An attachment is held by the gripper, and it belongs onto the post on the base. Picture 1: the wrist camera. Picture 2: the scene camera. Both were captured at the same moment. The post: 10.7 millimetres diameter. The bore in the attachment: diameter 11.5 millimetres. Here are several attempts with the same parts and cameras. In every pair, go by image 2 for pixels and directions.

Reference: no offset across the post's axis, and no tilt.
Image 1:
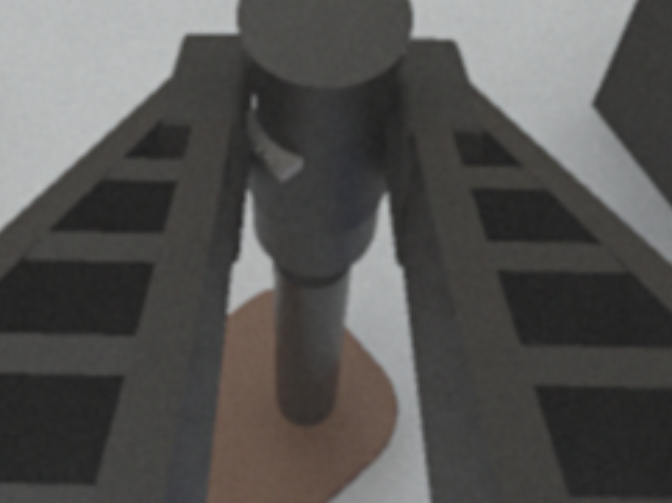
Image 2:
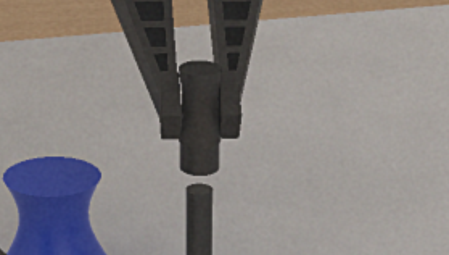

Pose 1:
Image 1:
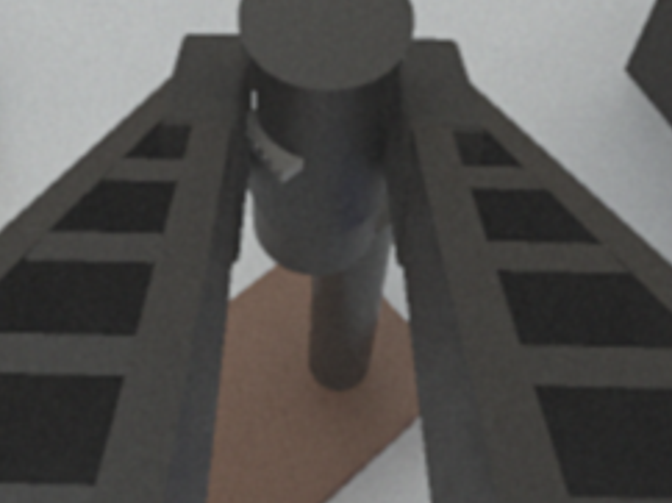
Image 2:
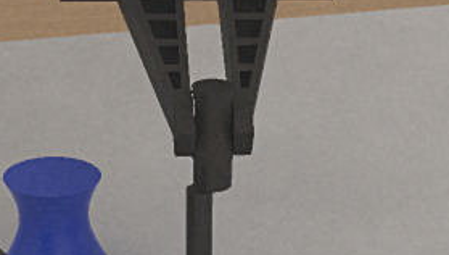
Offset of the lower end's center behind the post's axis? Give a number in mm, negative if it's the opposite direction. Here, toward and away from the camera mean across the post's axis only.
3.7
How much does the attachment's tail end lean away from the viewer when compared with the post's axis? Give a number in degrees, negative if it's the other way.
0.4
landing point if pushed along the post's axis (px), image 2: x=212, y=185
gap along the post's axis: 0.2 mm

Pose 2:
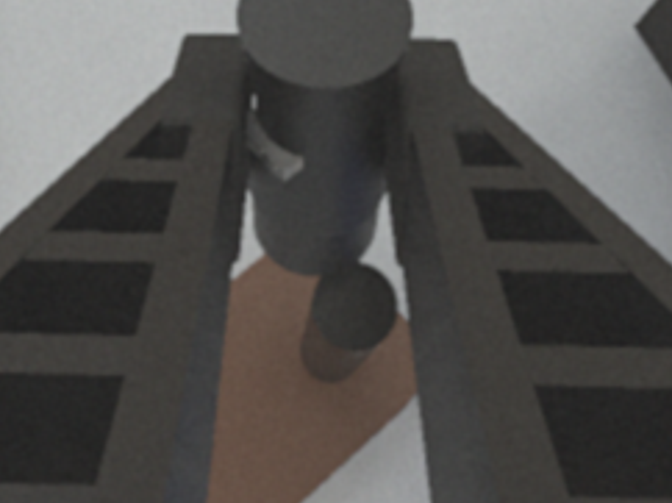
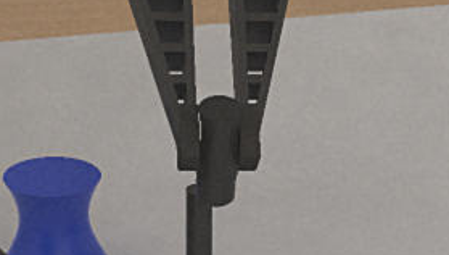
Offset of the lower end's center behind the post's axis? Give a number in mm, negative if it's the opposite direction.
-9.4
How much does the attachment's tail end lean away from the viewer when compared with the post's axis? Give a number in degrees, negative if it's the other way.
-14.6
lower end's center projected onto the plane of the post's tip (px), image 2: x=214, y=199
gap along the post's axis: 2.0 mm

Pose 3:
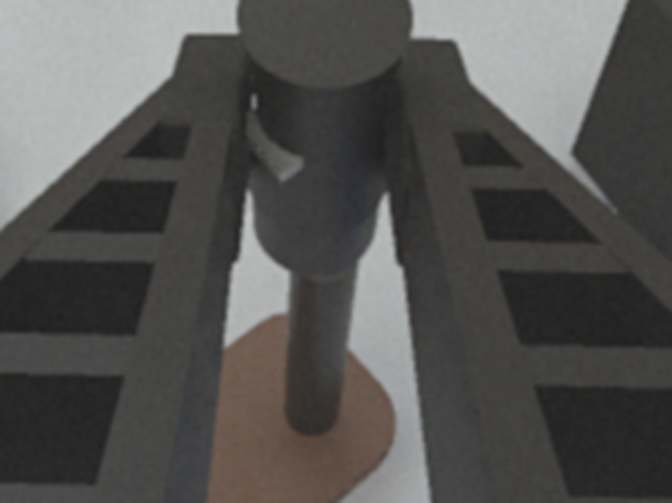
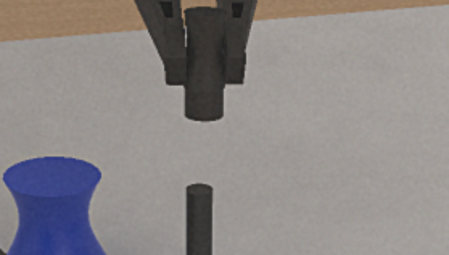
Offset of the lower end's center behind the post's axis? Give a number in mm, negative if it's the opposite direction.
11.3
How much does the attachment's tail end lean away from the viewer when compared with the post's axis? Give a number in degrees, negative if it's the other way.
5.4
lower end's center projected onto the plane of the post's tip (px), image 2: x=203, y=177
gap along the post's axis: 26.1 mm
